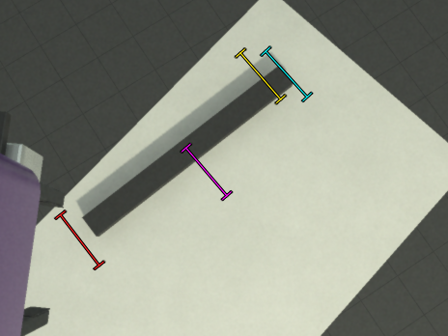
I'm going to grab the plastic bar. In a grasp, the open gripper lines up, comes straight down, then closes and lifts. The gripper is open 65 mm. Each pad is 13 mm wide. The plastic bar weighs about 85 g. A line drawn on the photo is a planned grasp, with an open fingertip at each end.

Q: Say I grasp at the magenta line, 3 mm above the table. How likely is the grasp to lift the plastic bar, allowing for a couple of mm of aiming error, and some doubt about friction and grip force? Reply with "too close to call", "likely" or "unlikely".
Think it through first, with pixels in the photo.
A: Open fingertips: [186, 147] and [226, 195]
Way in: a finger hits the plastic bar at [180, 148].
Answer: unlikely
